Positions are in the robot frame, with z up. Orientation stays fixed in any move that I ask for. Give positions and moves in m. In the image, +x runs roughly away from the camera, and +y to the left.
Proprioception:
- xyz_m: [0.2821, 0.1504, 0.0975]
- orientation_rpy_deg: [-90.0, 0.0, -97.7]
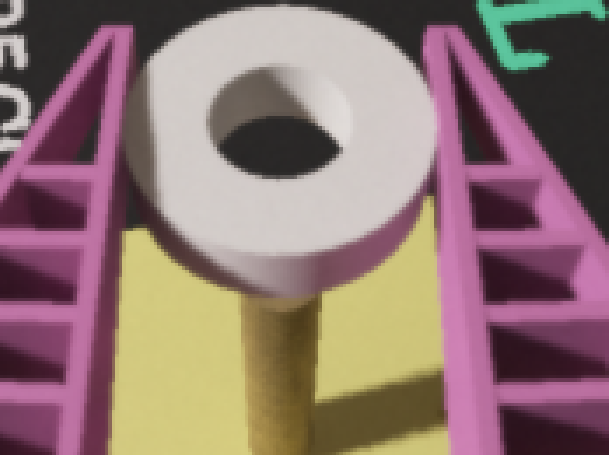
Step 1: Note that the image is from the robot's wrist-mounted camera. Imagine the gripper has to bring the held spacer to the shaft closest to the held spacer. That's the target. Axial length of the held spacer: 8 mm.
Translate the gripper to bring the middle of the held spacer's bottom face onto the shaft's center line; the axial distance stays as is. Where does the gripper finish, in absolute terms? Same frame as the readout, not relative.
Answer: [0.2879, 0.1495, 0.0975]

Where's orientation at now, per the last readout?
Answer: [-90.0, 0.0, -97.7]

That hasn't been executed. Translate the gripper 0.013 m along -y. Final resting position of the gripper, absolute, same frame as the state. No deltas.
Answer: [0.2821, 0.1374, 0.0975]
